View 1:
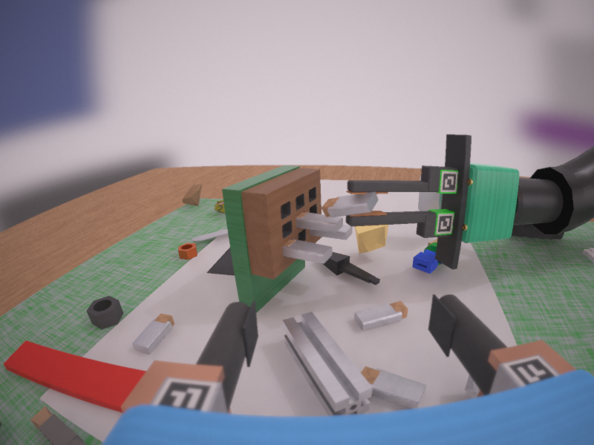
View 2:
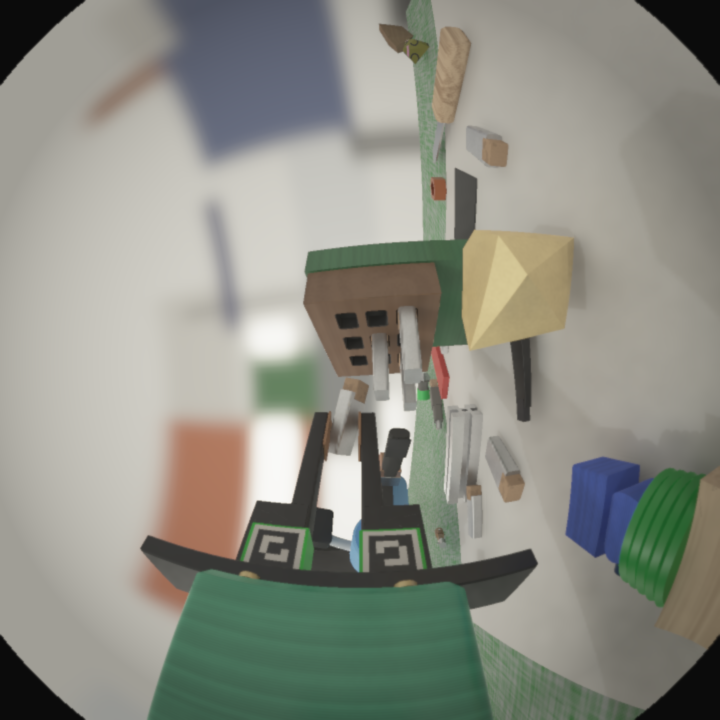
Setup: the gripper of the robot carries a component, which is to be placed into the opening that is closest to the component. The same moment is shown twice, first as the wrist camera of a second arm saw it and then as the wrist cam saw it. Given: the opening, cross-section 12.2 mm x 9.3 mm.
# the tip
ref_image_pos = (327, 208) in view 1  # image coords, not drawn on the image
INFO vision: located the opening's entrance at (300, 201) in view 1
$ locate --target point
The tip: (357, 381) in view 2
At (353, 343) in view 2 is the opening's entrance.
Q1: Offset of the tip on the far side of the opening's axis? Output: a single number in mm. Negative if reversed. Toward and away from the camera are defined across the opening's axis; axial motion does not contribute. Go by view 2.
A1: 0.5
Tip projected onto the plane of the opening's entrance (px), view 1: (299, 204)

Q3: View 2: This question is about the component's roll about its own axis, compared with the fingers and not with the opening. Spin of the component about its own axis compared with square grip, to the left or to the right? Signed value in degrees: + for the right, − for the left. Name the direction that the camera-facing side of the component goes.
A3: -28

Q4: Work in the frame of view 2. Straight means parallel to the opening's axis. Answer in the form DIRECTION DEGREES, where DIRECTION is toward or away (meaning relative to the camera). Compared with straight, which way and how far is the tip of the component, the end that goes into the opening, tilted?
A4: toward 14

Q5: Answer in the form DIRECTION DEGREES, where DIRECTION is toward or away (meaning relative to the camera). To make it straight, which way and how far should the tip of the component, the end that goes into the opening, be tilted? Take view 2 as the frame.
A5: away 14

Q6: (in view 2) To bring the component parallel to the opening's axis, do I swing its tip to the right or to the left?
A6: Left

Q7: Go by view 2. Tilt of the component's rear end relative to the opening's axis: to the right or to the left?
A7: Left
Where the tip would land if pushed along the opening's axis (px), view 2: (357, 343)
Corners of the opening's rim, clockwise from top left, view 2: (342, 337), (361, 336), (364, 348), (347, 349)
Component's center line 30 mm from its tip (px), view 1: (364, 203)

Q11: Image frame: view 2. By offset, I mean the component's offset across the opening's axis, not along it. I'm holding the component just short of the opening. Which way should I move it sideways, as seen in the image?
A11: Left.
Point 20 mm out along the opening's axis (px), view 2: (353, 378)
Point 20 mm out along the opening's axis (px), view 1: (325, 204)
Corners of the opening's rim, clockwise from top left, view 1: (295, 197), (303, 193), (304, 205), (296, 210)
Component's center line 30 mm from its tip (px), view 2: (341, 441)

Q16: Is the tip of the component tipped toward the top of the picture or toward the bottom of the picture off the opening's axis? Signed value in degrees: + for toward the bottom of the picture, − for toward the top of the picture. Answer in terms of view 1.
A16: 12

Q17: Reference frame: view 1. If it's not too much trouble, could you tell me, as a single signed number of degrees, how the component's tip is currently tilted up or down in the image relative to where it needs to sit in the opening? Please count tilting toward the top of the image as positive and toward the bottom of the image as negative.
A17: -12°

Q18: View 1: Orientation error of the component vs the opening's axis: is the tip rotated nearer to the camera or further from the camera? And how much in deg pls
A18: Further, 16°

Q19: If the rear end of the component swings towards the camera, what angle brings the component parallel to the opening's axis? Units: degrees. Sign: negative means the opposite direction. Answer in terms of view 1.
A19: -16
